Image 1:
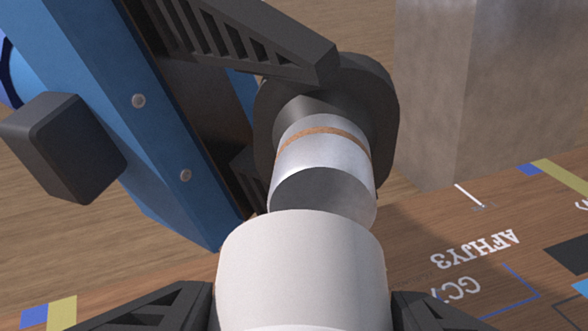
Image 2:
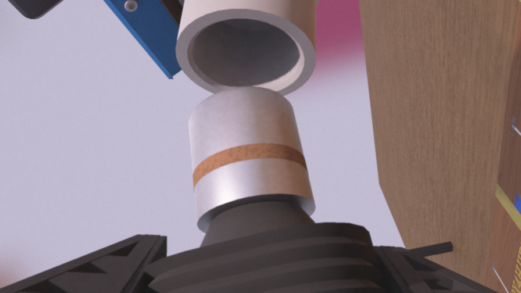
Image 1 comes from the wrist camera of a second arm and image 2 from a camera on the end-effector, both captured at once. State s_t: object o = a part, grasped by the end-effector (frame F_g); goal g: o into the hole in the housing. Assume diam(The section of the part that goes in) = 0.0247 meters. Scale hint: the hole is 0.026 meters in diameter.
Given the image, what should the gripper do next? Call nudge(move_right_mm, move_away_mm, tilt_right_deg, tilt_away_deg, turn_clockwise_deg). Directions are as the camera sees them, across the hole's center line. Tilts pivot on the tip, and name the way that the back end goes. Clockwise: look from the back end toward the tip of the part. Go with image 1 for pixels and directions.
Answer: nudge(-4.1, 1.4, -2, -12, 0)
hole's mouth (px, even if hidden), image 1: [301, 263]
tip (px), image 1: [321, 211]
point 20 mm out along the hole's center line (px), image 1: [303, 193]
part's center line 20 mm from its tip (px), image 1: [323, 165]
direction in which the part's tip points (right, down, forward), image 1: [-0.07, 0.53, -0.85]
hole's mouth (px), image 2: [245, 61]
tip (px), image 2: [241, 117]
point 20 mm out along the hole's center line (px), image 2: [239, 133]
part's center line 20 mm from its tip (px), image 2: [253, 195]
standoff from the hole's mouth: 13.1 mm
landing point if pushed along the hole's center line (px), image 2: [245, 72]
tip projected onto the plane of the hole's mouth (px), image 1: [322, 260]
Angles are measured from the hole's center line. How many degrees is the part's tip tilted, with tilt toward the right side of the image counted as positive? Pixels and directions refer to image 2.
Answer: -12°
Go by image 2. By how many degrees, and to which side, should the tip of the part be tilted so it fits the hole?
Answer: 12° to the right
